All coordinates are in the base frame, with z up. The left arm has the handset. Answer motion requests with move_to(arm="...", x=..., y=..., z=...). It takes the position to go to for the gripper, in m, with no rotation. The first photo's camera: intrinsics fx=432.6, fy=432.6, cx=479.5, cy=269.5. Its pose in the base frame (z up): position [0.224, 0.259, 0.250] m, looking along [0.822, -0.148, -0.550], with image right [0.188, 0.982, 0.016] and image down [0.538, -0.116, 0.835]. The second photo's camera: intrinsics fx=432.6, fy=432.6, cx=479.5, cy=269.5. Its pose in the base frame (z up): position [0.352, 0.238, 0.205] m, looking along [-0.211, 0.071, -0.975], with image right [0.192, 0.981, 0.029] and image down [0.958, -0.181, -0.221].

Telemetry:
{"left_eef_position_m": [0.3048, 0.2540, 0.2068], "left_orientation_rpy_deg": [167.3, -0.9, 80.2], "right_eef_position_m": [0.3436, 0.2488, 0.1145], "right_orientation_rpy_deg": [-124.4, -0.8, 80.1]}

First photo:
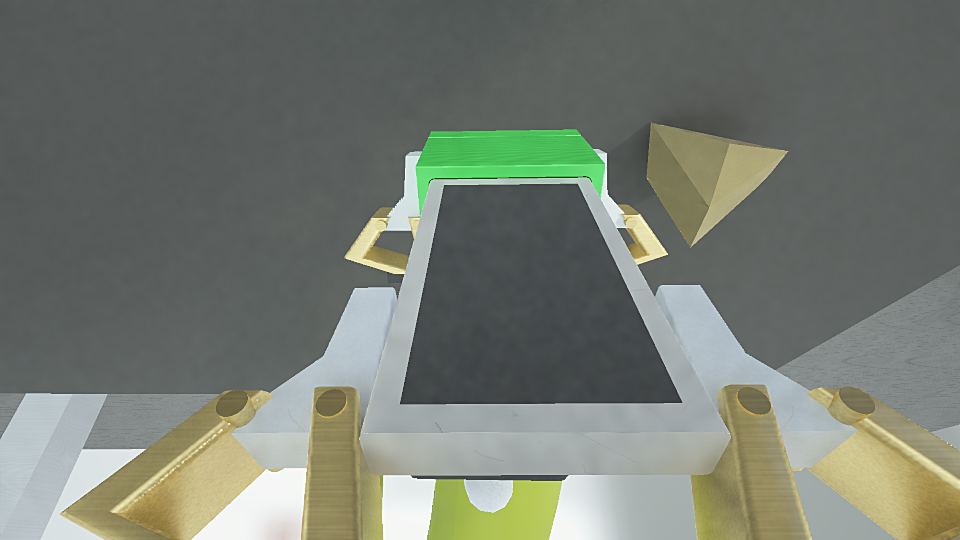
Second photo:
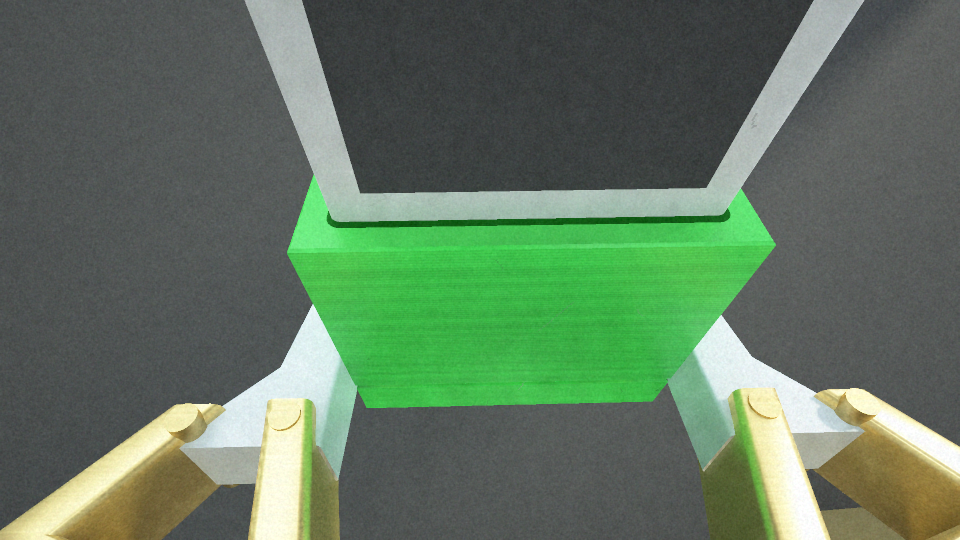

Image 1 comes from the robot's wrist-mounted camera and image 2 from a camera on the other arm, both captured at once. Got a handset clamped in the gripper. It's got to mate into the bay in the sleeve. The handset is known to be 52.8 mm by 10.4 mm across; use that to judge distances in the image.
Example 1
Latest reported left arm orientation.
[167.3, -0.9, 80.2]

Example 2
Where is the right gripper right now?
[0.3436, 0.2488, 0.1145]
